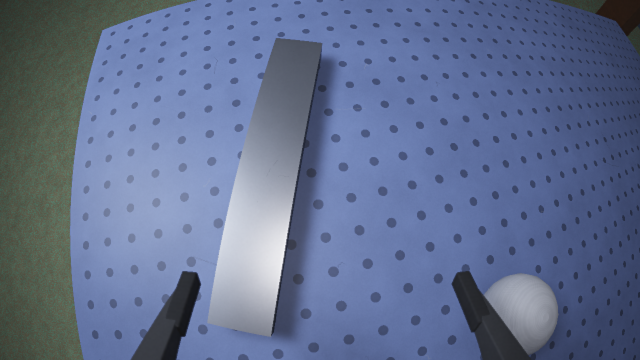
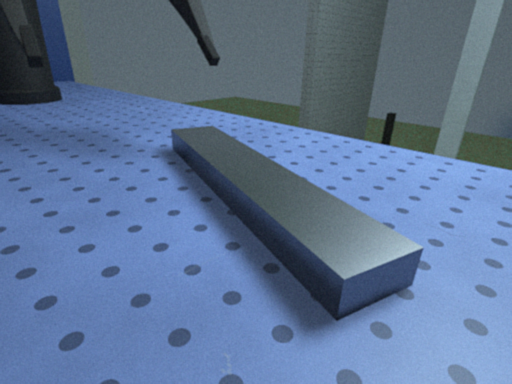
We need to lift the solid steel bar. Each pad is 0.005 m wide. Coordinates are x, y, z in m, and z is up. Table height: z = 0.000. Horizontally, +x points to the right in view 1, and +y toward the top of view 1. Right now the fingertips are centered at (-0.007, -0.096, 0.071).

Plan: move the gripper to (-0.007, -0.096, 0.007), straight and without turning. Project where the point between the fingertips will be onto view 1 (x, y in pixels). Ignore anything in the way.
(321, 283)

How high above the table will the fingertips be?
0.007 m

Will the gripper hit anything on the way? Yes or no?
Yes
